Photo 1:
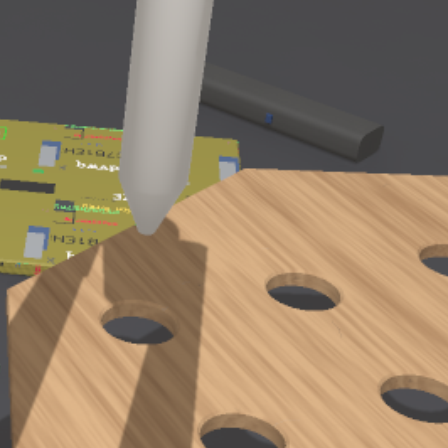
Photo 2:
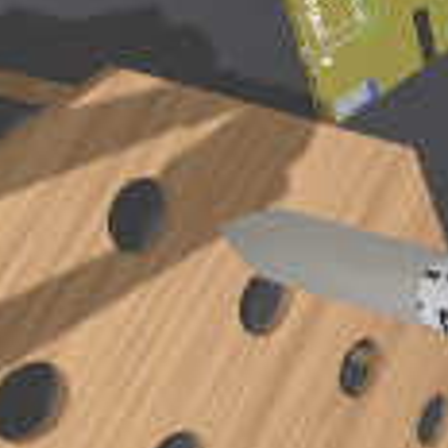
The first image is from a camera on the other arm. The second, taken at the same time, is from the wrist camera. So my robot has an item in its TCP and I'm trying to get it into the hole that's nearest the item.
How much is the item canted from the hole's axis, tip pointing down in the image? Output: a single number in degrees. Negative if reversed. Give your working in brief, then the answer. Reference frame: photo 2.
Tip at [227, 230]
50 mm back along its center line: [439, 290]
If it were straight, that would be at [443, 292]
The difference has a component of 0.7 px up in the image
At about 5.98 px/mm, that's 0.7 / 5.98 = 0.1 mm
Its rear end leans asin(0.1 / 50) = 0° that way
Answer: 0
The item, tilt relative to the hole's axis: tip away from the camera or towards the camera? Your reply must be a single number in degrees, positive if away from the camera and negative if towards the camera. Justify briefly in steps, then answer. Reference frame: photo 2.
If it were straight, the item would be seen about 44° from end-on
It's seen about 43° from end-on
Its rear end leans 44 - 43 = 1° towards the camera, so its tip points away from the camera
Answer: 1
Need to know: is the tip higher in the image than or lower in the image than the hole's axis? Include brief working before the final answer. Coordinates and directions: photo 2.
Tip at [227, 230], hole at [145, 217]
Gap along the axis ≈ 20.5 mm
Pushed straight in, it lands at [150, 207]
Its miss has a component of 10.7 px up in the image
Scale that way ≈ 5.22 px/mm
Offset = 10.7 / 5.22 = 2.0 mm
Answer: Higher
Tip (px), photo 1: [146, 230]
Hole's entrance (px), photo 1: [139, 321]
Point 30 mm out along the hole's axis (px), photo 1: [158, 193]
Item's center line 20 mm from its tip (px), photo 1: [157, 140]
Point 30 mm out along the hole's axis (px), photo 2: [260, 251]
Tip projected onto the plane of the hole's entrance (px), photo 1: [134, 316]
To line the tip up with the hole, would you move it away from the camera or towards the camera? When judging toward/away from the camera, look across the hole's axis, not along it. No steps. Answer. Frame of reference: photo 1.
Towards
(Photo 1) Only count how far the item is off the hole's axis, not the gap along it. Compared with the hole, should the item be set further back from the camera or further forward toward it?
Further forward
